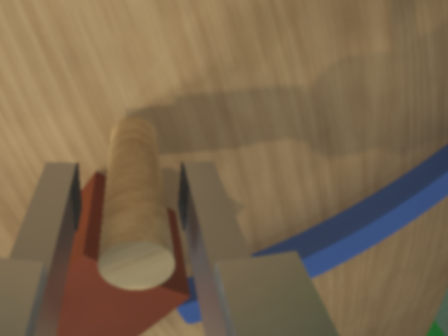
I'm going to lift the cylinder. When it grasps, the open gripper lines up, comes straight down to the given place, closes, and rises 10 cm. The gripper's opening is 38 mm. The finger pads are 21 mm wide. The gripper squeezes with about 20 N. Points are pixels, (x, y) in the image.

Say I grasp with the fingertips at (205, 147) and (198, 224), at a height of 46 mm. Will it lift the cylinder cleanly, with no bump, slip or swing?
No.
